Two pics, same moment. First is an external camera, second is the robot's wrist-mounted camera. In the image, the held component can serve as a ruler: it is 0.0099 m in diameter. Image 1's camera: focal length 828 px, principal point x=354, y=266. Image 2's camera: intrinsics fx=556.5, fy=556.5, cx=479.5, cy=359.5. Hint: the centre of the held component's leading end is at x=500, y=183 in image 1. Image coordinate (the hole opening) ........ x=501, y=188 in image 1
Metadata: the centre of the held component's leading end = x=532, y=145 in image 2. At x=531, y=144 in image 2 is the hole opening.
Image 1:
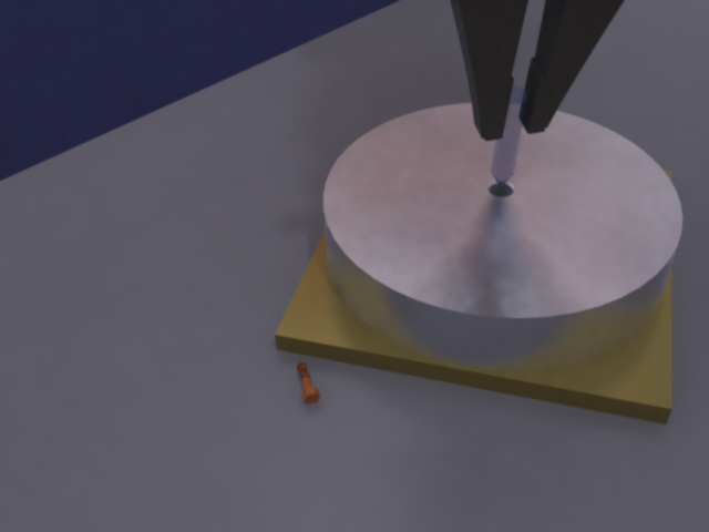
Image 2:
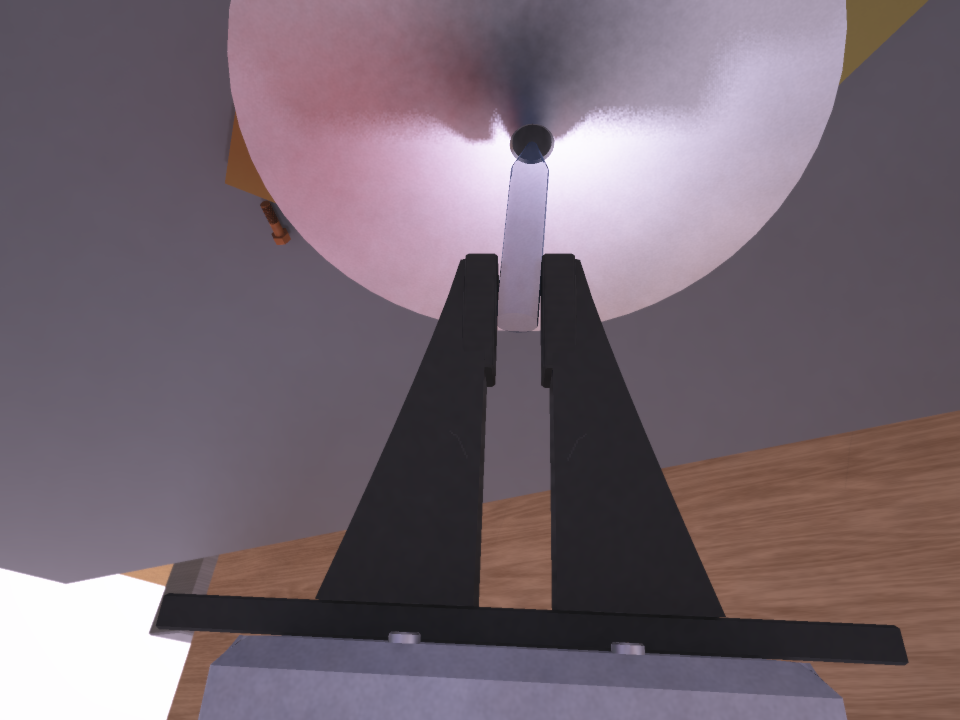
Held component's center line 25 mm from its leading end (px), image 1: x=506, y=144
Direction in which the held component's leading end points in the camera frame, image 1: [0.04, 0.57, 0.82]
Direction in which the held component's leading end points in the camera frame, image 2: [0.10, -0.92, 0.39]

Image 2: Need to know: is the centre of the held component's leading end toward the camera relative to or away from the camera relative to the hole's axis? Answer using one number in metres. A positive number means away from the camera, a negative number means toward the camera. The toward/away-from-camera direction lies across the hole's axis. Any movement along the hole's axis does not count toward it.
-0.0011

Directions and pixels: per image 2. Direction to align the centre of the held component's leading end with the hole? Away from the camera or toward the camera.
Away
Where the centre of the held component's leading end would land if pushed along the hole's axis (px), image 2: x=532, y=140
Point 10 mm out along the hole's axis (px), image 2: x=532, y=166
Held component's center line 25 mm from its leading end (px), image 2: x=525, y=222
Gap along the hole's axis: 0.0020 m
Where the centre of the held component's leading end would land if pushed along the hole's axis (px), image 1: x=500, y=187
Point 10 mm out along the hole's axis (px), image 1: x=503, y=170

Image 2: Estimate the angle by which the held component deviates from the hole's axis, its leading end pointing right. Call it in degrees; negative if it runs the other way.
4

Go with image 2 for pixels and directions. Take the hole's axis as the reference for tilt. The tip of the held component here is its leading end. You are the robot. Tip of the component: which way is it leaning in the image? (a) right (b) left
a

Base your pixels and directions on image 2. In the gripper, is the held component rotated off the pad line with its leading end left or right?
Right

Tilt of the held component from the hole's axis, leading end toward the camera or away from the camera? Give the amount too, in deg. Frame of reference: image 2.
13° toward

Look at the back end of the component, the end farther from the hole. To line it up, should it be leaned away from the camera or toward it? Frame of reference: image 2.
Toward it
